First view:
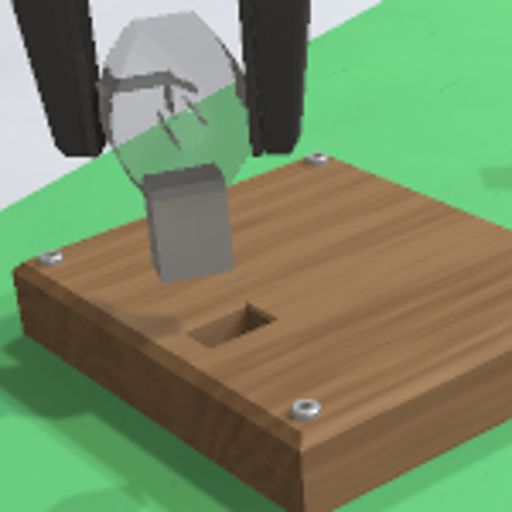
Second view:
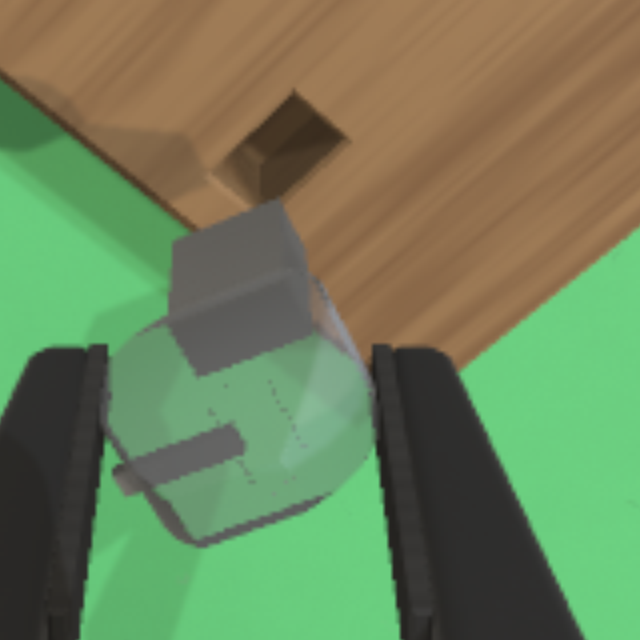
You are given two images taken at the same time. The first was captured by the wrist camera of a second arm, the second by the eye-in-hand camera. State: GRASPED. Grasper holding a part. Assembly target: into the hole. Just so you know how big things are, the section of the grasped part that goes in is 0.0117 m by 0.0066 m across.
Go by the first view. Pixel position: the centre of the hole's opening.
[228, 324]
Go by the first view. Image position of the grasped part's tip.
[193, 269]
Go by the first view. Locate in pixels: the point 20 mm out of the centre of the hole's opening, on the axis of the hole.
[217, 211]
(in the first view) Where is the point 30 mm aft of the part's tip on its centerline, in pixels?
[172, 84]
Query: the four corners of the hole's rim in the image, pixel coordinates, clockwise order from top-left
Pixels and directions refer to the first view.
[183, 330], [245, 303], [274, 319], [210, 346]
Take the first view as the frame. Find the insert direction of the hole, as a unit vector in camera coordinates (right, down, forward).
[0.07, 0.82, 0.57]
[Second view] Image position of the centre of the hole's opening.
[276, 158]
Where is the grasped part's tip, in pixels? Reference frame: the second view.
[239, 243]
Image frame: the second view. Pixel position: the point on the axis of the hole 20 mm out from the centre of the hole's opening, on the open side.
[281, 255]
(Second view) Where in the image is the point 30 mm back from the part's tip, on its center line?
[239, 429]
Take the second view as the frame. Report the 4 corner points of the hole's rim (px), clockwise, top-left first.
[209, 175], [292, 95], [345, 141], [261, 218]
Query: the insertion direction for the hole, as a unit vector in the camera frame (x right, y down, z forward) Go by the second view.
[0.00, -0.48, 0.87]
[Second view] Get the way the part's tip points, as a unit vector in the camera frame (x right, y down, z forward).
[0.00, -0.48, 0.87]
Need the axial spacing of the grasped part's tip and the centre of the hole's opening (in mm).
12 mm
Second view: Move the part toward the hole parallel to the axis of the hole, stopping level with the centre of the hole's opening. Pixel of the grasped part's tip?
[239, 187]
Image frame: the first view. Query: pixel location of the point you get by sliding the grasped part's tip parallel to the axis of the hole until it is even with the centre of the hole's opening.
[200, 335]
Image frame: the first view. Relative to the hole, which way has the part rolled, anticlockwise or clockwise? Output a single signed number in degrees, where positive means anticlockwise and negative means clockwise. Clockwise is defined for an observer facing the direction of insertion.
-22
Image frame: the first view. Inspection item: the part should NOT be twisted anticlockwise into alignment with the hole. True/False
False
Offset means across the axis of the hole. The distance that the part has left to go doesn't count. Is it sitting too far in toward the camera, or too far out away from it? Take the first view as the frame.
Too far in toward the camera
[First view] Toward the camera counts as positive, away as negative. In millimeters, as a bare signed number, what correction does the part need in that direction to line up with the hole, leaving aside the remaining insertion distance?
-3
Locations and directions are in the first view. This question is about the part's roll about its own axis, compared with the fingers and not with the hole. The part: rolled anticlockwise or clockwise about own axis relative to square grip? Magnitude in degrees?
anticlockwise, 25°
